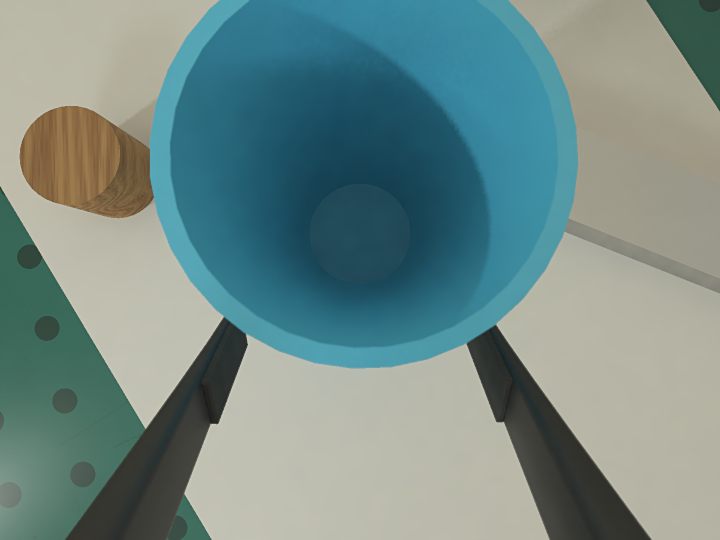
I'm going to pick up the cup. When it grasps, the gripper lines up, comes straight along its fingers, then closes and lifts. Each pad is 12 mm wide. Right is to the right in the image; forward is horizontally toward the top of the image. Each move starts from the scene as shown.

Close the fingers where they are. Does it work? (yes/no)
no

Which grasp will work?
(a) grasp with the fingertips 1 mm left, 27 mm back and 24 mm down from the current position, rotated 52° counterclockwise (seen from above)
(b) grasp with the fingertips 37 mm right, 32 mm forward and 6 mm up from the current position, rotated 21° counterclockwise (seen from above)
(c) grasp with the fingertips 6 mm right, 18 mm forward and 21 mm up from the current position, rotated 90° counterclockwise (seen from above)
(c)
